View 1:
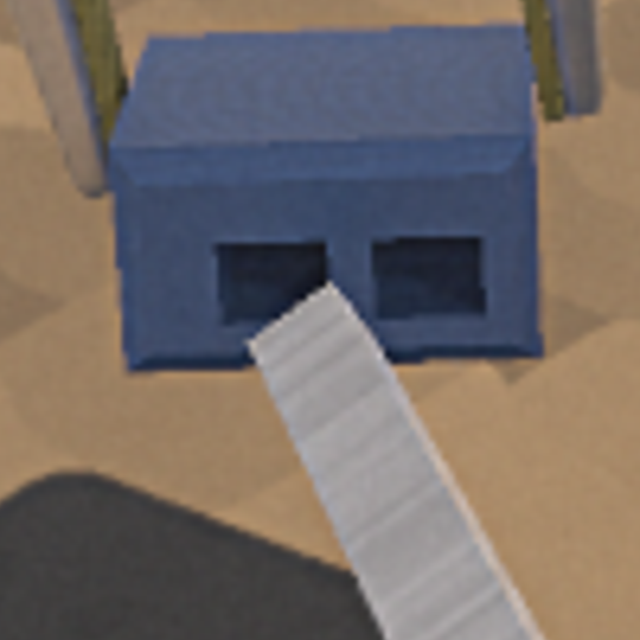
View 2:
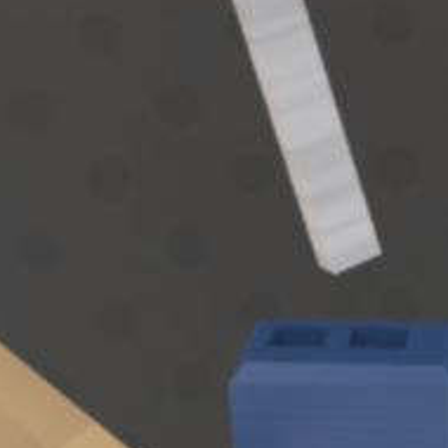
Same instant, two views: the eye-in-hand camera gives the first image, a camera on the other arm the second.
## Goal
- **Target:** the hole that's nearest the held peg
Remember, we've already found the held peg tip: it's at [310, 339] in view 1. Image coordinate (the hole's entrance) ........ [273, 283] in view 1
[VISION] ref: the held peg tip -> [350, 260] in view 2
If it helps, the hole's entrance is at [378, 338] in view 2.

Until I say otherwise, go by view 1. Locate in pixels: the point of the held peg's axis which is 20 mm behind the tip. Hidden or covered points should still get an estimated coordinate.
[371, 457]
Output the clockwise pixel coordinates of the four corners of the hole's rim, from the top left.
[215, 244], [327, 240], [331, 321], [220, 325]
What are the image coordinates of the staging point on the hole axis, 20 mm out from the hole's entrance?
[252, 394]
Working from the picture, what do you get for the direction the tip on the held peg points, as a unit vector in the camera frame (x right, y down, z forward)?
[-0.27, -0.28, 0.92]
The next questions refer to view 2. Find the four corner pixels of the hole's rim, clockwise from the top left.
[352, 327], [409, 328], [405, 348], [346, 347]
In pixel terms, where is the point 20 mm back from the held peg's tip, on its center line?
[305, 120]
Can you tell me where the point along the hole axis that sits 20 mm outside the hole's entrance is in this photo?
[372, 200]
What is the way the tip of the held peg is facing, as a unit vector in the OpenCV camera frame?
[0.29, 0.91, 0.28]
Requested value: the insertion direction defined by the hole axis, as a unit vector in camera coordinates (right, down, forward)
[0.05, 0.94, 0.33]
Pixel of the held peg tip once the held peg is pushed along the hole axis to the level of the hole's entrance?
[354, 338]
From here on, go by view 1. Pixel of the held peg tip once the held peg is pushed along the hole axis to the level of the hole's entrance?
[319, 276]
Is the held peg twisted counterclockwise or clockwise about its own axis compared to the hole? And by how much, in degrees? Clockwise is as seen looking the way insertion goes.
31.4° counterclockwise
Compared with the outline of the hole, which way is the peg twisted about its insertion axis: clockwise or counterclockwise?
It's twisted counterclockwise.
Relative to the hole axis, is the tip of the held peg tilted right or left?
left
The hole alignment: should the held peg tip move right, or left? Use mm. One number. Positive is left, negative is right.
3.2
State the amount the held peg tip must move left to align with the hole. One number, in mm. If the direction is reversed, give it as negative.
3.2
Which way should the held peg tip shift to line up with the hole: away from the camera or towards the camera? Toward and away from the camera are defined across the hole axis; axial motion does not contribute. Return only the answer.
away
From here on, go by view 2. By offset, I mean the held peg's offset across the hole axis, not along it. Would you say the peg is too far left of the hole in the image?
Yes
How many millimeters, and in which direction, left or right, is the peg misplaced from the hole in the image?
3.3 mm, left
